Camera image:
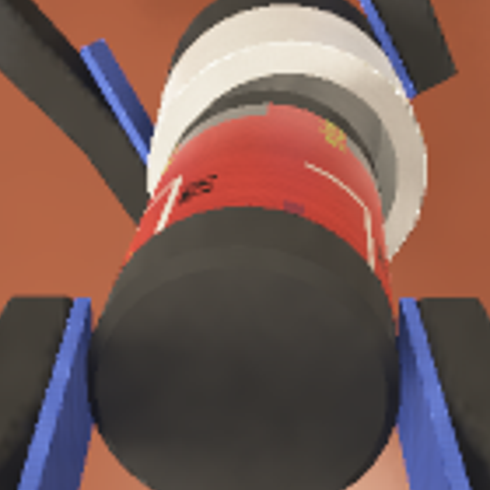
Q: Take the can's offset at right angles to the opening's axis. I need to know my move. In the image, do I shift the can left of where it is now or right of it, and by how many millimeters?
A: Right of it, 3.5 mm
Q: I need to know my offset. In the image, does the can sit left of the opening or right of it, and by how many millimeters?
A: Left of it, 3.5 mm
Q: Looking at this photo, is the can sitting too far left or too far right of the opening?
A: It's sitting too far left.
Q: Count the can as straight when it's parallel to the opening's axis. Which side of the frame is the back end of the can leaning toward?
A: Left
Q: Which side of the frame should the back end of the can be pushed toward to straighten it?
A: Right
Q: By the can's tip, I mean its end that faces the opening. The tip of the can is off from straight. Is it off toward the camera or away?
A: away
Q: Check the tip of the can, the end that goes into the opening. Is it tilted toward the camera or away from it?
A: Away from it
